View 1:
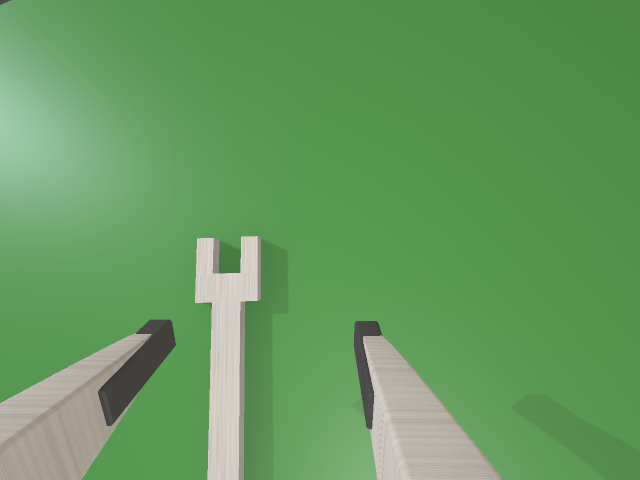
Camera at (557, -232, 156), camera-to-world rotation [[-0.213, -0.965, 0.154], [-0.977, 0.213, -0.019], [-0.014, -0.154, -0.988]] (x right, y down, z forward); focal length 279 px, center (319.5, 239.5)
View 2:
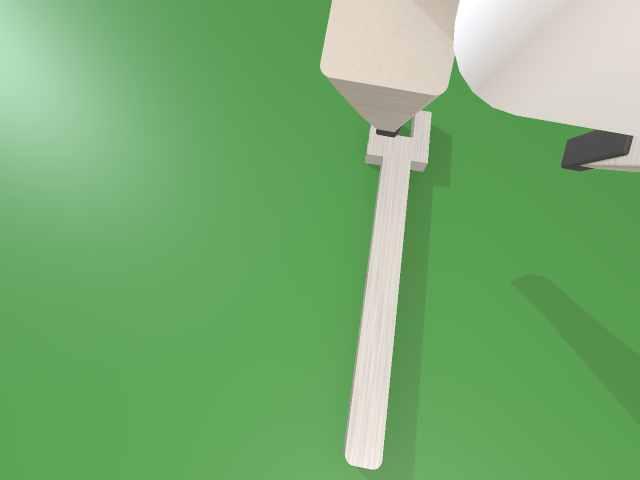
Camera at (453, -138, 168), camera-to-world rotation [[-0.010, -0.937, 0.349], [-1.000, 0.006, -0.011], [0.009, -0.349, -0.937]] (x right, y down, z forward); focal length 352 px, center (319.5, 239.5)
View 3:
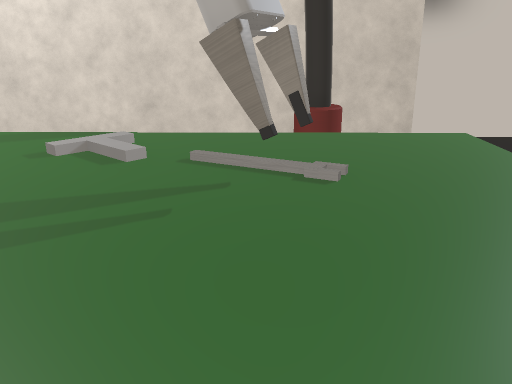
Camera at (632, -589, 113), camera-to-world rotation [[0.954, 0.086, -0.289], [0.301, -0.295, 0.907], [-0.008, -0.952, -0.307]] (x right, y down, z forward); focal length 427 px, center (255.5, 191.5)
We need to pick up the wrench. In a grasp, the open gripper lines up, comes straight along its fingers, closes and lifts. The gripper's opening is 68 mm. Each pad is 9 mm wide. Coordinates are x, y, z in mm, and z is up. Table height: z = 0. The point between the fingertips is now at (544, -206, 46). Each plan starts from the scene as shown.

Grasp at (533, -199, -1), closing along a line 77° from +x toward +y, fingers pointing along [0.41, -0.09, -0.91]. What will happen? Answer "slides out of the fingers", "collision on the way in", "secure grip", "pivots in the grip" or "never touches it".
collision on the way in

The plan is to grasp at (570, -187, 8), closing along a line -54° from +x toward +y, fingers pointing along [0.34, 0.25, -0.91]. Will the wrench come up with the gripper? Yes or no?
No
